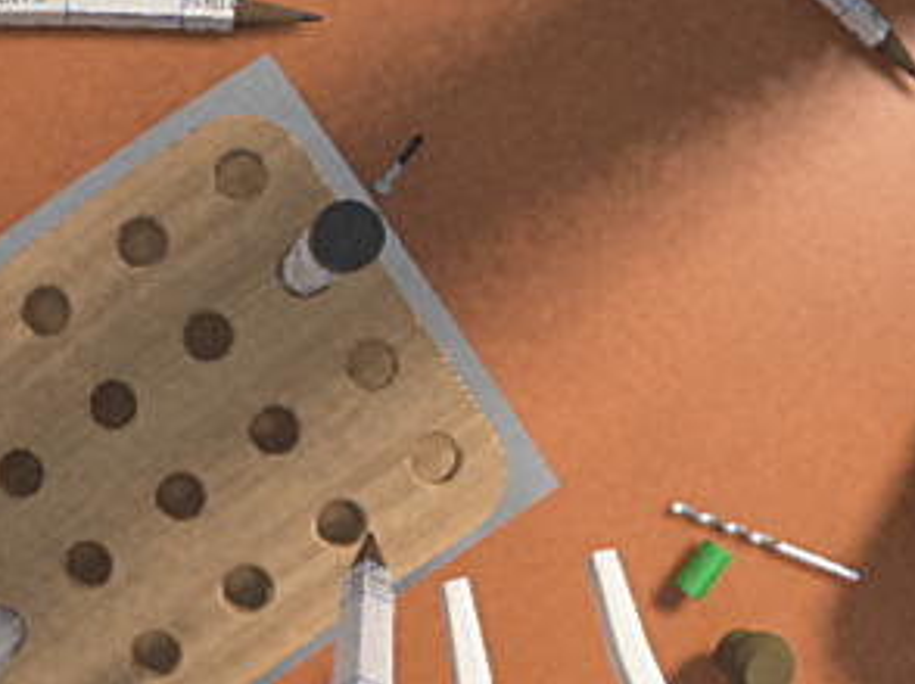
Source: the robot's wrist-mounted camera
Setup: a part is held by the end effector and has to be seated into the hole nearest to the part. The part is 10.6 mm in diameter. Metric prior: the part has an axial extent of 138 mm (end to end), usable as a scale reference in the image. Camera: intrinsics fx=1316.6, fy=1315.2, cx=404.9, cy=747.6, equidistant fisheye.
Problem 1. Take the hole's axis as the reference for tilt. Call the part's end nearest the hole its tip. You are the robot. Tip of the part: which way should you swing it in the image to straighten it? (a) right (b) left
b
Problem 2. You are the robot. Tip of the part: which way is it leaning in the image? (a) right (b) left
a
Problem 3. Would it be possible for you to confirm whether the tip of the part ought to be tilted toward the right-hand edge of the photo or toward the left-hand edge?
It ought to be tilted toward the left-hand edge.
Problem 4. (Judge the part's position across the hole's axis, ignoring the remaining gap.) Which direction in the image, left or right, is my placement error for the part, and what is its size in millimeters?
Right, 3.1 mm
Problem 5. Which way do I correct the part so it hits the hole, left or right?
left
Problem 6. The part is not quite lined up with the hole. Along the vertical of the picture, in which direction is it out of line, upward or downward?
Upward
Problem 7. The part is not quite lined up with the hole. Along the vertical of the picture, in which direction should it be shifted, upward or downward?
Downward
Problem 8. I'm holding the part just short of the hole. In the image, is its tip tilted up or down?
Up
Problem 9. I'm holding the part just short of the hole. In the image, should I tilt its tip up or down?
Down
